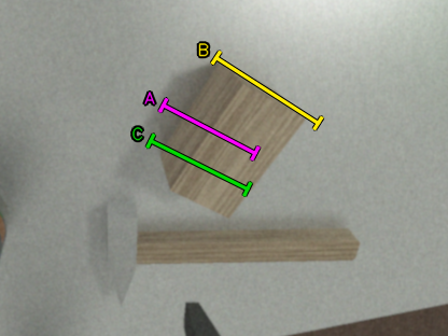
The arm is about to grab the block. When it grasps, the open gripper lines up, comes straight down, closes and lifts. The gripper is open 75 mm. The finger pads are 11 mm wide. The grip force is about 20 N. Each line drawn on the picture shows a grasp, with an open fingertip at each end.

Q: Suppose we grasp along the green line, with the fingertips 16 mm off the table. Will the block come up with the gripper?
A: Yes
